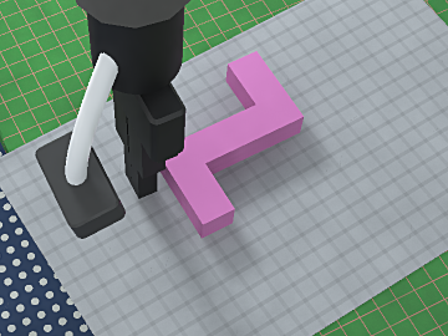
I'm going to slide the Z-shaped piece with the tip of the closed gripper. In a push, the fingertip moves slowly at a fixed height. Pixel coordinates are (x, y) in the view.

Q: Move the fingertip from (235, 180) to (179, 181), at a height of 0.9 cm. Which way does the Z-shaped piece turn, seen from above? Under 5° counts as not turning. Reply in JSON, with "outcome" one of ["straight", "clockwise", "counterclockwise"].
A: {"outcome": "clockwise"}
